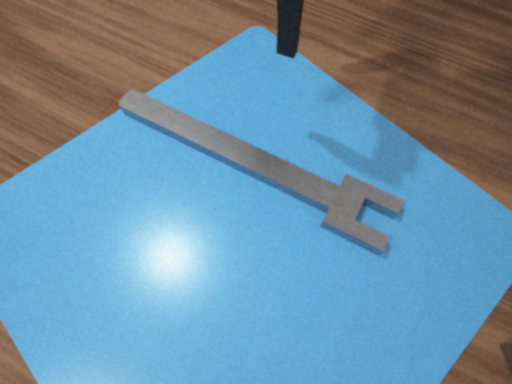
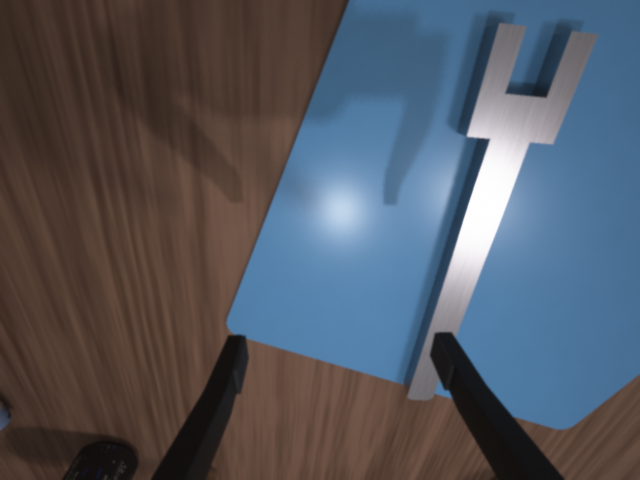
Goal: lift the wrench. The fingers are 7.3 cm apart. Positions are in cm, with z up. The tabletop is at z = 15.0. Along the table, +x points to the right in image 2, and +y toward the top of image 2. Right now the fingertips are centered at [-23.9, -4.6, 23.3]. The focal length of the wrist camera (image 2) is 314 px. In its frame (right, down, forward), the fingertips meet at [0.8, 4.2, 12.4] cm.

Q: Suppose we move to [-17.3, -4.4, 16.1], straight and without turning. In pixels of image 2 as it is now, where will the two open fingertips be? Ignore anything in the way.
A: [379, 251] and [500, 250]

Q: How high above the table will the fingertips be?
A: 1.1 cm

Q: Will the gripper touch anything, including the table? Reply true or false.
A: false

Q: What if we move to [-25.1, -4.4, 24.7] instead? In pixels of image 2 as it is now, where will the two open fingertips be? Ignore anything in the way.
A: [203, 374] and [409, 370]

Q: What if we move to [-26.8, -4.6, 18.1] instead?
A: [211, 274] and [346, 272]

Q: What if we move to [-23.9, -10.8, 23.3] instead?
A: [261, 440] and [411, 437]

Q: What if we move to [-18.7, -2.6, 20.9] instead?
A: [371, 268] and [536, 267]

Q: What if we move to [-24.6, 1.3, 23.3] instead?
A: [202, 206] and [438, 204]

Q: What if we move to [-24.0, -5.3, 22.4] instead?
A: [250, 344] and [419, 341]

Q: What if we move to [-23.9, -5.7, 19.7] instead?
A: [262, 309] and [404, 307]

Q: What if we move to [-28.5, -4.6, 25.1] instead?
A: [103, 387] and [317, 384]
